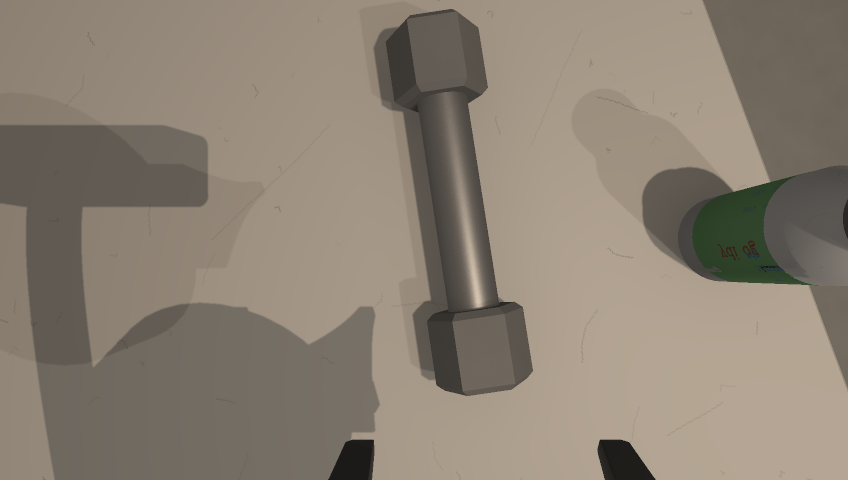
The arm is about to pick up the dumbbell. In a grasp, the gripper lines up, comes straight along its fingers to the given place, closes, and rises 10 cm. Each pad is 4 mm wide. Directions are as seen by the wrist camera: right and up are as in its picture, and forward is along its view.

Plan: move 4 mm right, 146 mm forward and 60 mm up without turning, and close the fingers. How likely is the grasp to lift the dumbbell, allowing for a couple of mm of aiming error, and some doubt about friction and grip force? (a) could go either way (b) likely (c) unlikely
a

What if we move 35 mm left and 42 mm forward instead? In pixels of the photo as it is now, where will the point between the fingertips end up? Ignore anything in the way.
(340, 385)

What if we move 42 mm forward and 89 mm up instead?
(469, 62)

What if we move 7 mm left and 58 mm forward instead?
(441, 371)

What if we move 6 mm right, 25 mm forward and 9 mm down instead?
(498, 443)

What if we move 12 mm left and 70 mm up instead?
(423, 90)

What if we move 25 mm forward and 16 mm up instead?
(473, 340)
